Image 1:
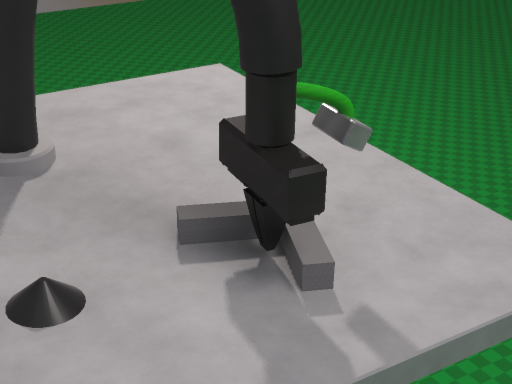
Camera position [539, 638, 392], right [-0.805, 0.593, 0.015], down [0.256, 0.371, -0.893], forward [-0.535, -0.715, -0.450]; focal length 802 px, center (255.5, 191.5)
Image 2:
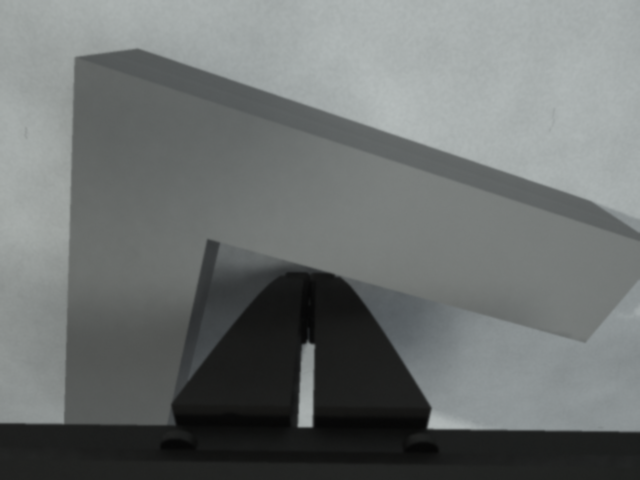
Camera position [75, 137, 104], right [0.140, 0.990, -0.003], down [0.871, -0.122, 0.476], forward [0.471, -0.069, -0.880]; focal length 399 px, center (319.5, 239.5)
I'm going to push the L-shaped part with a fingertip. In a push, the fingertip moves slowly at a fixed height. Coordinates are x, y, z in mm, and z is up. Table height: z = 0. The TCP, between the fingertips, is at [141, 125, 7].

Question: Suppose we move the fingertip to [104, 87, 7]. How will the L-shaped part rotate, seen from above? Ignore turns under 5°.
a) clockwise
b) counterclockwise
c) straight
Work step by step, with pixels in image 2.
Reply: The push goes from [310, 283] to [142, 182].
In image 2, it goes mostly left.
The center of mass is at [258, 268]. Projected to the push's height, it's at [261, 256].
The push's line passes through the center of mass.
Pushing left, through the center of mass, slides it with almost no turn.
Answer: c
